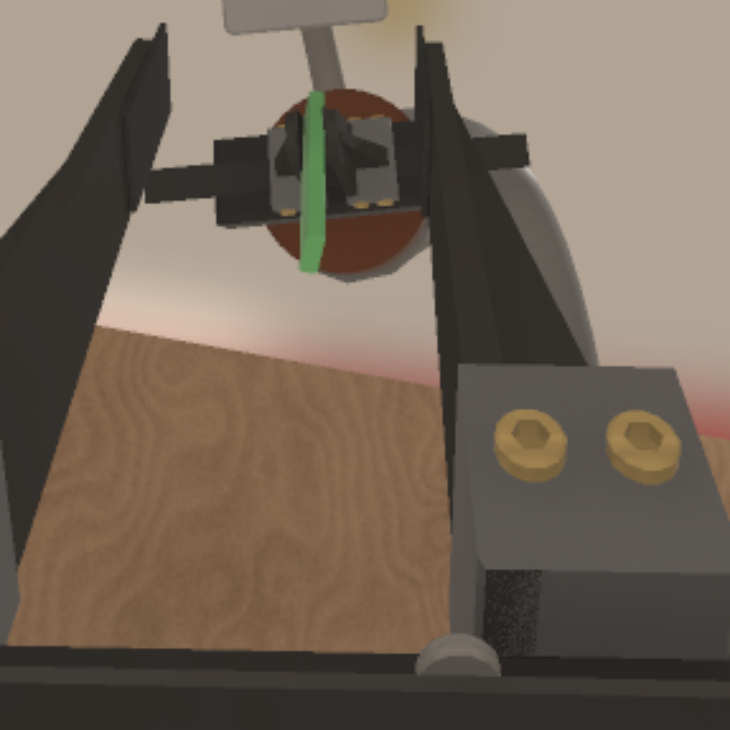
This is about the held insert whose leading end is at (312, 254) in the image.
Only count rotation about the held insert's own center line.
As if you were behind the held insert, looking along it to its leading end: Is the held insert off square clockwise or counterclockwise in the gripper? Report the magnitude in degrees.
18° counterclockwise
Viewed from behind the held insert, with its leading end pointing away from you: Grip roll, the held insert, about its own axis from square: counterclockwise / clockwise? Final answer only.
Counterclockwise
